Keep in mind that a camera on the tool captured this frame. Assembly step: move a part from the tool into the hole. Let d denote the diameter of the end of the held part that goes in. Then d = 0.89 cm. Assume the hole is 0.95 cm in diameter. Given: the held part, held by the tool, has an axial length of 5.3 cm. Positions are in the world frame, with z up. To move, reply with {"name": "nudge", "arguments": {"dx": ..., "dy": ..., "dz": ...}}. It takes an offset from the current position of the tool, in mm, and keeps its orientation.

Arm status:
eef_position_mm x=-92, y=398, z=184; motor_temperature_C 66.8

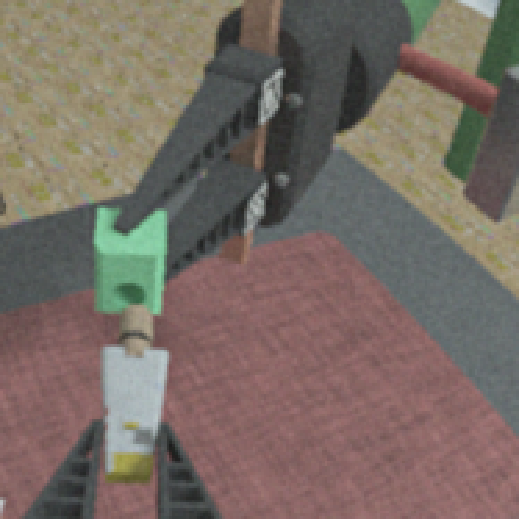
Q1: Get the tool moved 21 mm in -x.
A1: {"name": "nudge", "arguments": {"dx": -21, "dy": 0, "dz": 0}}

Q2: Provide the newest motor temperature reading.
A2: 66.8 C
